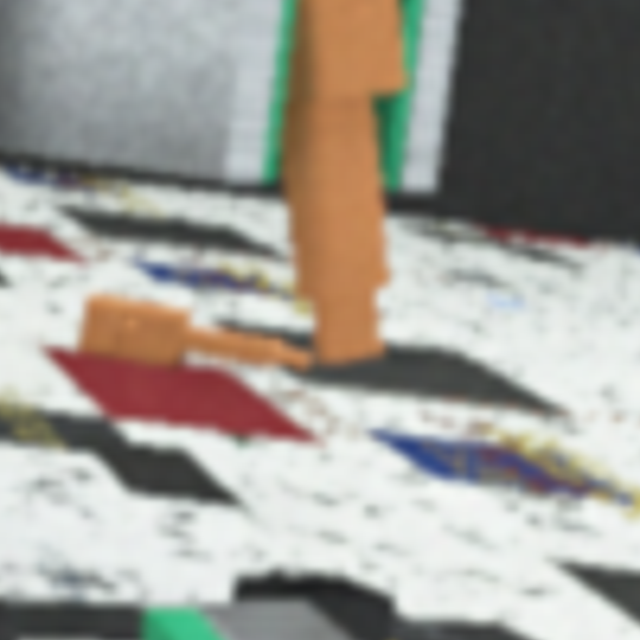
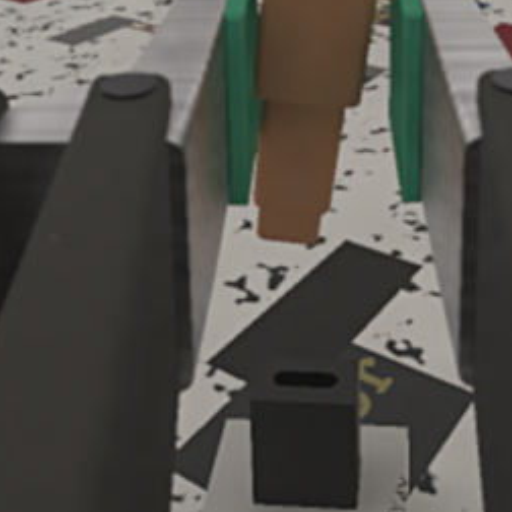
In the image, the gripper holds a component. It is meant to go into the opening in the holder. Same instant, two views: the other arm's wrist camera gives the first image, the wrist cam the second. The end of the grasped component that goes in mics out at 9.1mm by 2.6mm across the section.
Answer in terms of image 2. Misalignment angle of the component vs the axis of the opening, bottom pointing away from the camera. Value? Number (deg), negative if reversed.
14
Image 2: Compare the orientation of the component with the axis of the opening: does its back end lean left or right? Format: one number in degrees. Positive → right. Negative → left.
7
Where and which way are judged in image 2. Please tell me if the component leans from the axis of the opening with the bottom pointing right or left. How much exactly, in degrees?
Left, 7 degrees
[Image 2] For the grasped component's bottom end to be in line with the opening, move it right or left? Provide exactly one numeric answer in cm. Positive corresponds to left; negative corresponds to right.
-0.2
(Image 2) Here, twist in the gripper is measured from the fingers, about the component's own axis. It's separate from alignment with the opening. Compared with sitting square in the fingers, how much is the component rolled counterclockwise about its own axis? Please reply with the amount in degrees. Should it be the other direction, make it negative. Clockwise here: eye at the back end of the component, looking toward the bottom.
-3
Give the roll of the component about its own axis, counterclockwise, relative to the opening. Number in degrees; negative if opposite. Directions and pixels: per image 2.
4
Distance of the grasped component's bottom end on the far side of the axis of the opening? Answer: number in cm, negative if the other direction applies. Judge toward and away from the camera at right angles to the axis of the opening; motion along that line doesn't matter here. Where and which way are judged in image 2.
-0.2
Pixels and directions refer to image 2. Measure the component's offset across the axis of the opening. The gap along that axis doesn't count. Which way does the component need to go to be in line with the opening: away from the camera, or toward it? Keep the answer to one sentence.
It needs to go away from the camera.
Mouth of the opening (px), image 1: (315, 585)
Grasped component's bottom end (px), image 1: (350, 357)
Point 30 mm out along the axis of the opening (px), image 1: (364, 311)
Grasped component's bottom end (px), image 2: (287, 236)
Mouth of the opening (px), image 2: (305, 379)
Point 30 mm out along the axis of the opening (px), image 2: (301, 191)
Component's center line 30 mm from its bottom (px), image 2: (310, 60)
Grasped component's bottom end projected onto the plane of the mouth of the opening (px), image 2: (291, 391)
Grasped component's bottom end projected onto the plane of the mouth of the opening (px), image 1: (311, 578)
